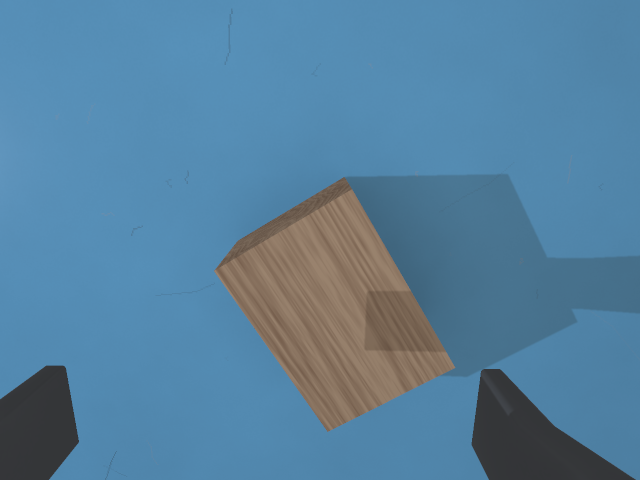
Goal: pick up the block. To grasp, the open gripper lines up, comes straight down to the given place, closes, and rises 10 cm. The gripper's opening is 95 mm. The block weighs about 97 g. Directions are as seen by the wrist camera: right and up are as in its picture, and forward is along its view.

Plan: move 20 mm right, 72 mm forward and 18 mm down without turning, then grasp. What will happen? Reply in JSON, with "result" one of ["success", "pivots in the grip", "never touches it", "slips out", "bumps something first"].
{"result": "slips out"}

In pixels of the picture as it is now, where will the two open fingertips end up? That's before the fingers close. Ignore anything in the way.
(229, 376) and (455, 378)

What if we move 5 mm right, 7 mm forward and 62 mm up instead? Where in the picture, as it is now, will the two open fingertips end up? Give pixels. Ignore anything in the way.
(109, 148) and (484, 152)

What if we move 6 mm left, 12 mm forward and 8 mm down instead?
(76, 416) and (435, 419)
